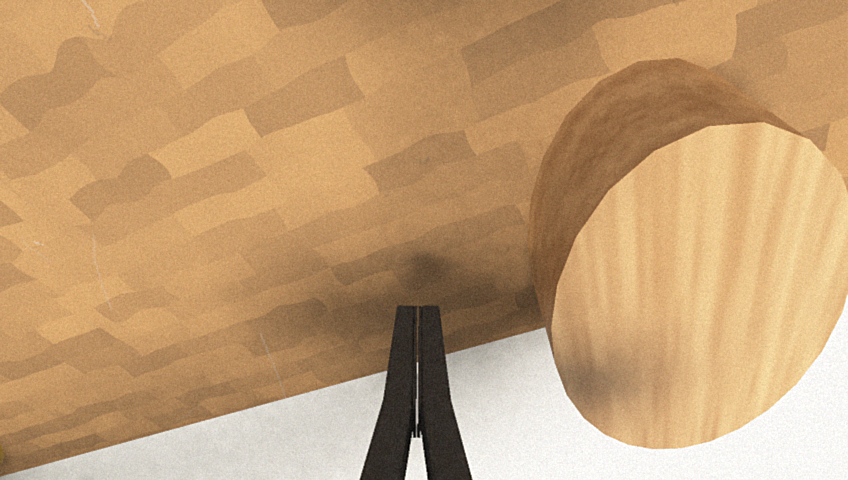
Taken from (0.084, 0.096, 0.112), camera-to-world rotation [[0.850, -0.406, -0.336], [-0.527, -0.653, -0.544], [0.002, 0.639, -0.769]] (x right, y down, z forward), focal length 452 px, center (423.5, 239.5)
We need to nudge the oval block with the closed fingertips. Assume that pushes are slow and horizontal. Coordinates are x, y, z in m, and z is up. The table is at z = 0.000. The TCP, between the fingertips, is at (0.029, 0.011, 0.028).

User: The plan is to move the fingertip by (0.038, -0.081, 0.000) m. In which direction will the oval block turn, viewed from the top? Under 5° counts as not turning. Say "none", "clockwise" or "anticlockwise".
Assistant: anticlockwise

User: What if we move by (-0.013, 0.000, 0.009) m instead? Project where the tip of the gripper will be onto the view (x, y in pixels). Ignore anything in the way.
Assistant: (378, 365)

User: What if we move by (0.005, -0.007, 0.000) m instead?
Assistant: (445, 331)

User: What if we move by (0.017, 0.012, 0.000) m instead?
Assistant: (449, 276)

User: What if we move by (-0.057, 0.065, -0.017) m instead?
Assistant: (121, 220)
